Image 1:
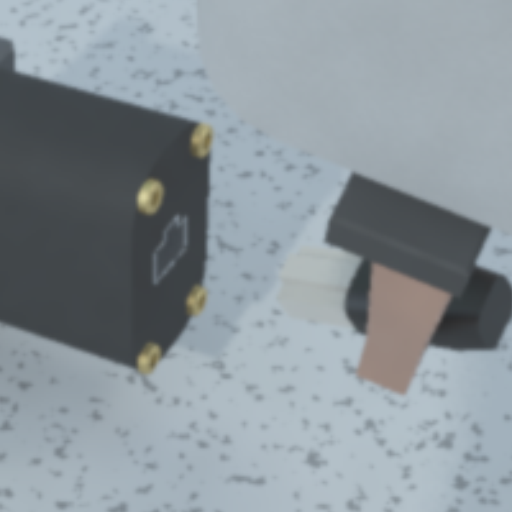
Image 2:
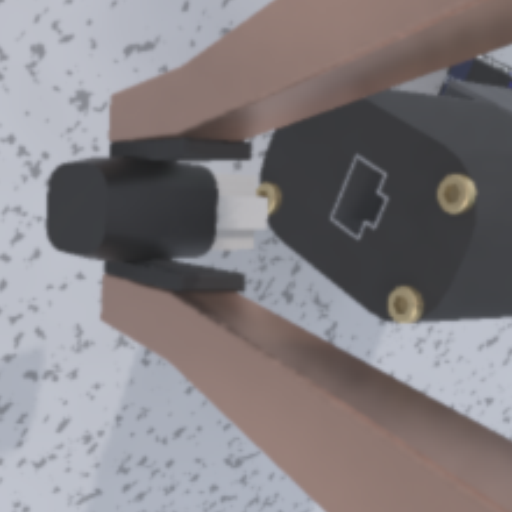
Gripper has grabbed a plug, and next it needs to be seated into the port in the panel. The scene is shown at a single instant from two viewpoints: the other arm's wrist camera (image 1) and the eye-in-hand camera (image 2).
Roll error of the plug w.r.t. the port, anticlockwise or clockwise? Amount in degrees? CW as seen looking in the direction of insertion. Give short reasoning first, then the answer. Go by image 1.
Across its tip, its midline runs from [281, 307] to [307, 255]
Matched to the port, that would run from [277, 297] to [311, 265]
So it's rolled about 26° anticlockwise
Answer: 26° anticlockwise

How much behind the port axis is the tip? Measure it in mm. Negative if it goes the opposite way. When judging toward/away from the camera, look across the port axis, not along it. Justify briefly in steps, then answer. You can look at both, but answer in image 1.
Image 1: tip at [294, 281], port at [170, 249]
Image 2: tip at [238, 211], port at [357, 197]
Let g be the gap along the axis, d the offset away from image 1's camera, and s the offset downward in image 1
s ≈ -1.2 mm
In image 1 it looks 23.5 mm out along the axis: 0.93 g + 0.36 d = 23.5
In image 2 it looks 3.2 mm across the axis (down is positive): 0.42 d - 0.91 s = 3.2
Solving: g = 23.3 mm, d = 5.0 mm
Answer: 5.0

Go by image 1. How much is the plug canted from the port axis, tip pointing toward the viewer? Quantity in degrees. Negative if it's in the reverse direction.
-16

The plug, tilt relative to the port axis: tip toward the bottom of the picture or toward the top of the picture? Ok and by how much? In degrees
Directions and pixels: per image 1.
7° down
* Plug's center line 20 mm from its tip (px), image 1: [390, 296]
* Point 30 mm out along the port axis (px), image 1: [319, 296]
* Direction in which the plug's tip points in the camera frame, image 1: [-0.74, -0.21, 0.63]
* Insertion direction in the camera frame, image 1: [-0.86, -0.34, 0.38]
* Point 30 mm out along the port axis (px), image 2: [223, 191]
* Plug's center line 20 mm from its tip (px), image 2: [166, 210]
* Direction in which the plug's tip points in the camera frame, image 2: [0.61, 0.01, 0.79]
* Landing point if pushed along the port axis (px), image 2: [339, 214]
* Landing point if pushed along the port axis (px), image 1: [182, 246]

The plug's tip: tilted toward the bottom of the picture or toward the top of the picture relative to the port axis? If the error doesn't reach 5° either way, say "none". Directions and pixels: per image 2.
none
